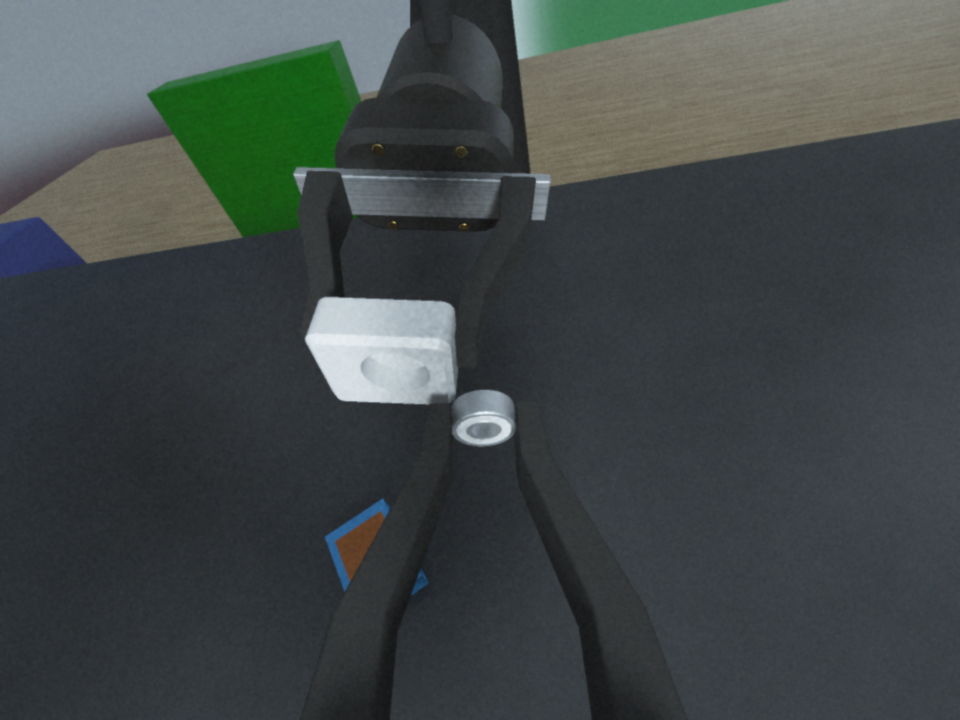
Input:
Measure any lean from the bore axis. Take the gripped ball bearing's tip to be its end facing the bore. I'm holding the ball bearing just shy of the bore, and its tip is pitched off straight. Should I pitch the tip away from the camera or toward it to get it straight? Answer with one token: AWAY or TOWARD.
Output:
TOWARD

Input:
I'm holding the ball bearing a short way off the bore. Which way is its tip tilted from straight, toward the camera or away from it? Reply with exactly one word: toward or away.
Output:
away

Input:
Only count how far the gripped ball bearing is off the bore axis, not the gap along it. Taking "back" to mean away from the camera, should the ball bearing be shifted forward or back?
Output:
forward

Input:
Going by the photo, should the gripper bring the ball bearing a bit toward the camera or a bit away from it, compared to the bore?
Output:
A bit toward the camera, 10.9 mm.

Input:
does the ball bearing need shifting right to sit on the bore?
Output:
no

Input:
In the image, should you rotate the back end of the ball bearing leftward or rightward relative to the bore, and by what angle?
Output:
Leftward, 4.8°
